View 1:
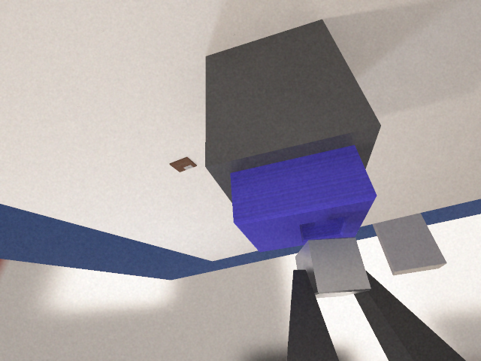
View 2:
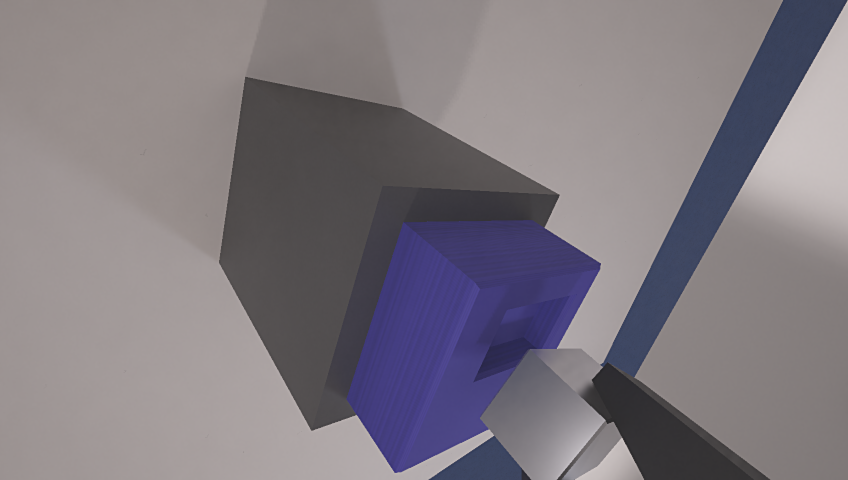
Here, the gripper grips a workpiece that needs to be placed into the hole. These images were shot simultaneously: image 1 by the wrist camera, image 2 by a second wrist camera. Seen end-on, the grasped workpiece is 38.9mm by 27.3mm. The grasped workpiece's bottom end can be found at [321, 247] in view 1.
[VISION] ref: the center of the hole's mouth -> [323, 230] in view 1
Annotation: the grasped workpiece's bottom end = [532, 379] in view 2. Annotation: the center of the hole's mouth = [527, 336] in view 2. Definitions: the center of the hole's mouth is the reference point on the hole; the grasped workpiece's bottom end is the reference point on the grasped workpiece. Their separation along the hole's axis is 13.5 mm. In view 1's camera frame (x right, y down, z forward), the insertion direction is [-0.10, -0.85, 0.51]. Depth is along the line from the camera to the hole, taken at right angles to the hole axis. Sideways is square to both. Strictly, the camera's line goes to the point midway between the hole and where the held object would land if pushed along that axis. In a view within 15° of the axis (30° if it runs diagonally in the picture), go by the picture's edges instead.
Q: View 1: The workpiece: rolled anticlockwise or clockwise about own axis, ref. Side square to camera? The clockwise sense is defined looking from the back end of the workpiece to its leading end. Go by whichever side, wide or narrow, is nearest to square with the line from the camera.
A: clockwise
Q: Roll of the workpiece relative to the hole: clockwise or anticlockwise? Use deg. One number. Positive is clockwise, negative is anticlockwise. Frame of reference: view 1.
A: 15
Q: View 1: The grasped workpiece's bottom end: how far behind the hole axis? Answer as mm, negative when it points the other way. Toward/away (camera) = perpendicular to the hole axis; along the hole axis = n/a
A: -11
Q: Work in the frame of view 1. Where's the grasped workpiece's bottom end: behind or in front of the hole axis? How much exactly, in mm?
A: 11 mm in front
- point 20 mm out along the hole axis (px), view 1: [331, 259]
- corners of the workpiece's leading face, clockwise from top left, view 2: [528, 349], [577, 348], [536, 402], [480, 414]
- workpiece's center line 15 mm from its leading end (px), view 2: [567, 414]
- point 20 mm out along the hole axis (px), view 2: [571, 374]
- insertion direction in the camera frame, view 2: [-0.59, -0.50, 0.64]
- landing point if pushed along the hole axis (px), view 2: [503, 352]
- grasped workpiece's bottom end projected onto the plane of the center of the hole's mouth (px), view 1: [316, 227]
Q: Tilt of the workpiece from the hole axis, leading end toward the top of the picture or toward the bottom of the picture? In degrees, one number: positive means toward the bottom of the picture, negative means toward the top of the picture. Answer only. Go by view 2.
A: -2
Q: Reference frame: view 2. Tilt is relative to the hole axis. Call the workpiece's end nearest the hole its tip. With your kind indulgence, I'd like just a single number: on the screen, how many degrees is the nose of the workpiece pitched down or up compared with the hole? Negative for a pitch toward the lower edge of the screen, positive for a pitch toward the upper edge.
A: +2°
